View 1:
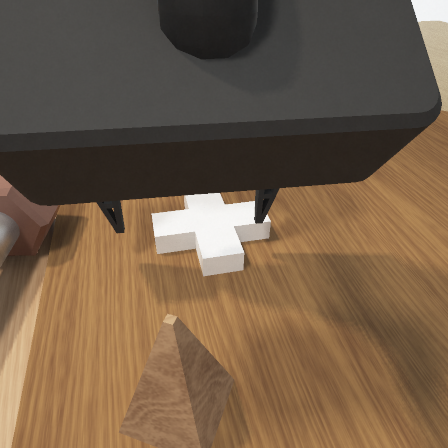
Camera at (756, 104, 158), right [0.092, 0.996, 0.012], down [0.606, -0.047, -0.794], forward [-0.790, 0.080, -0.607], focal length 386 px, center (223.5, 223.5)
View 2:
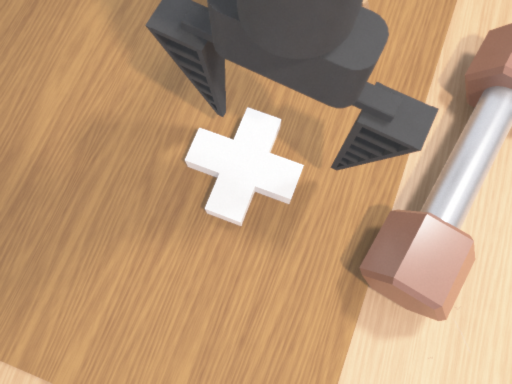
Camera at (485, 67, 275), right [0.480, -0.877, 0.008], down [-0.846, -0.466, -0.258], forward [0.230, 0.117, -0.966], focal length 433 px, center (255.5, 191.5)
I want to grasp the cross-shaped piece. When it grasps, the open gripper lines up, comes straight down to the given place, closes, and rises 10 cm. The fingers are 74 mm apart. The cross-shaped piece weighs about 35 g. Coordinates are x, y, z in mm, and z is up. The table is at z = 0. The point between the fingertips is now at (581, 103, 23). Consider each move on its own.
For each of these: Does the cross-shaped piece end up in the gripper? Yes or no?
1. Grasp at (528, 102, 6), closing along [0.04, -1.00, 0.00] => Yes
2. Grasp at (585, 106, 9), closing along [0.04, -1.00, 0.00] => Yes
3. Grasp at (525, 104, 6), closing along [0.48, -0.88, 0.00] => No
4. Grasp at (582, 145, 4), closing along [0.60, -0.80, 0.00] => No
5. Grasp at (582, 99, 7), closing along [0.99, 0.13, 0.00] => Yes
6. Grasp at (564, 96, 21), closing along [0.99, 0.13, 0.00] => No
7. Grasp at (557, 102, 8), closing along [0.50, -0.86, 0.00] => Yes
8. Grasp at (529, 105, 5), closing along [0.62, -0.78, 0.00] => No
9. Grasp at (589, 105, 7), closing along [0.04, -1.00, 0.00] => Yes
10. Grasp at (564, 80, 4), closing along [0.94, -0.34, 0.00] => No
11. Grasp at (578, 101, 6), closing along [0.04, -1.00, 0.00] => Yes
